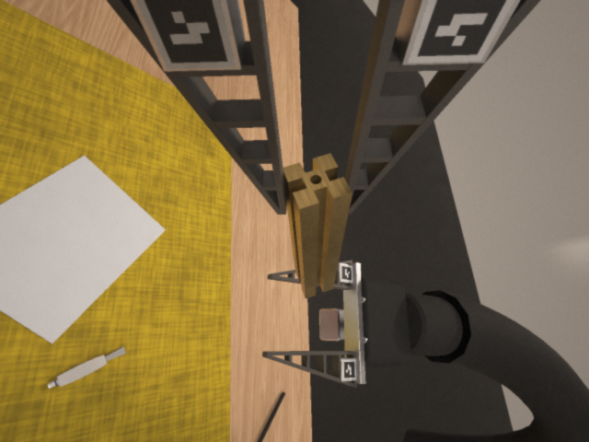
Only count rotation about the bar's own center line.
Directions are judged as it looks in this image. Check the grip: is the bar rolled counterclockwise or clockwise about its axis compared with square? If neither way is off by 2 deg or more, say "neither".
counterclockwise
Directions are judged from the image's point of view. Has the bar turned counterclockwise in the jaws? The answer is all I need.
yes
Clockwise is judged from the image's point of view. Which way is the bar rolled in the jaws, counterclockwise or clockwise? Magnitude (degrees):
counterclockwise, 20 deg
